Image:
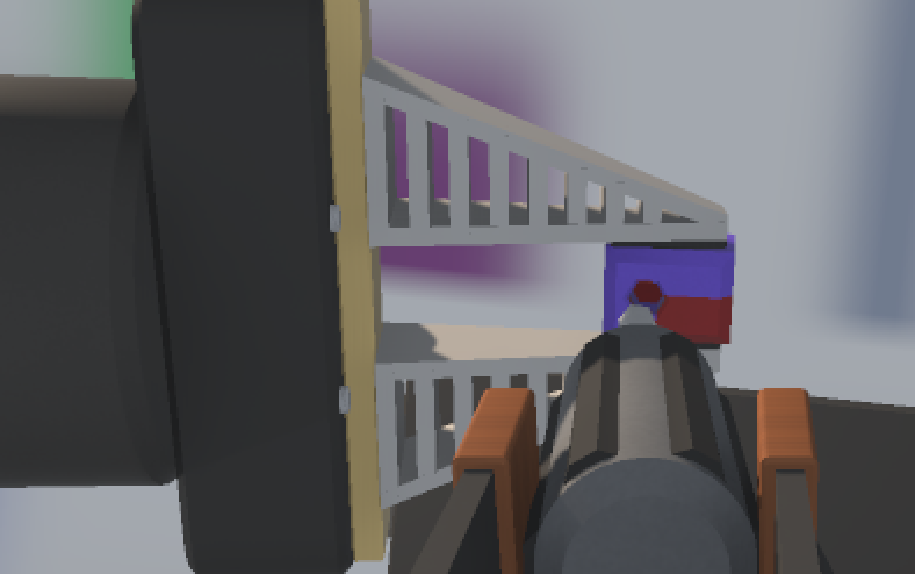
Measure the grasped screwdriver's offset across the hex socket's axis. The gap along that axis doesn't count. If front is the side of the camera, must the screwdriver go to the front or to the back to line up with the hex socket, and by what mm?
To the front, 2 mm.

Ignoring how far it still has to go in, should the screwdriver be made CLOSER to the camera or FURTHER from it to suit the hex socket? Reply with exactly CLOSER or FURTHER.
CLOSER

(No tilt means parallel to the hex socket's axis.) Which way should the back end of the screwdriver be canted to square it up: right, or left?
It should be canted left.

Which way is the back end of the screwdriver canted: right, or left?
It's canted right.

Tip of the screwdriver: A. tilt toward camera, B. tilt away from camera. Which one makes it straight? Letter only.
A

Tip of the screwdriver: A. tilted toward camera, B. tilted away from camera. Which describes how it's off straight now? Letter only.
B

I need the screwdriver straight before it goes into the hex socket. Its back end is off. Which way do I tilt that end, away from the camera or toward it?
Away from the camera.

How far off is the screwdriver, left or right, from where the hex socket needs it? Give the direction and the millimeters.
1 mm left

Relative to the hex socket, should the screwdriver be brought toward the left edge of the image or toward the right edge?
It should be brought toward the right edge.
